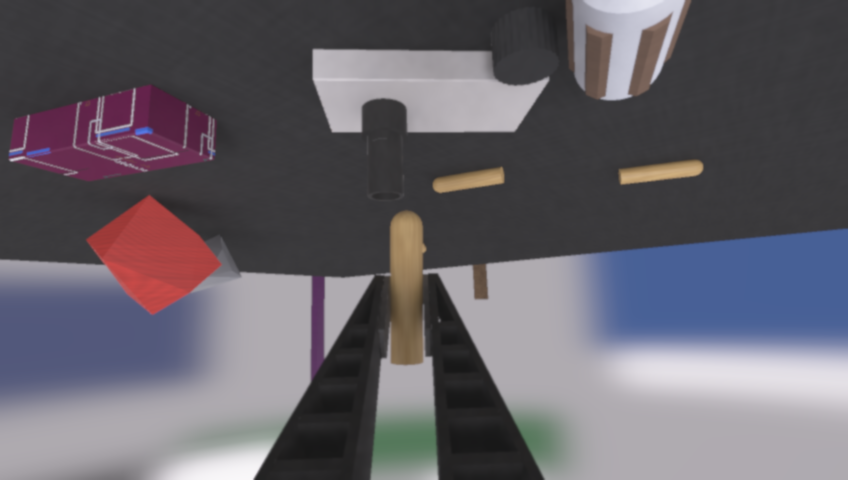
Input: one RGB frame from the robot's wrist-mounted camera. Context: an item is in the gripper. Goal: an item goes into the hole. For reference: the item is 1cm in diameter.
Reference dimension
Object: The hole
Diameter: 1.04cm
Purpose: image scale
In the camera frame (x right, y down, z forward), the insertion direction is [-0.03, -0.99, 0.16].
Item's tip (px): [406, 211]
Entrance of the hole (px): [385, 196]
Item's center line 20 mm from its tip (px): [406, 274]
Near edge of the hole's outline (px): [385, 192]
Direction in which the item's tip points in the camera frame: [-0.01, -0.99, 0.13]
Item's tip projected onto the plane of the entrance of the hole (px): [405, 181]
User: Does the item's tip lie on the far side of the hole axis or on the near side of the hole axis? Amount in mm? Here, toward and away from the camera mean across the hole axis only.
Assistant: 17.1 mm to the near side
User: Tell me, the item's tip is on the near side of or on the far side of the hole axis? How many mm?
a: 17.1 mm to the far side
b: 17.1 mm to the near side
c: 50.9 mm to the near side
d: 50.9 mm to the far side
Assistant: b
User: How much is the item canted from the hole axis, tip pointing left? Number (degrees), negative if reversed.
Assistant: -1
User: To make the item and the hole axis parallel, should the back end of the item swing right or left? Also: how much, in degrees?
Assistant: 1 degree right
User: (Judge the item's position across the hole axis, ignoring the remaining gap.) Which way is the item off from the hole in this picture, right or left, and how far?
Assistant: Right, 6.8 mm
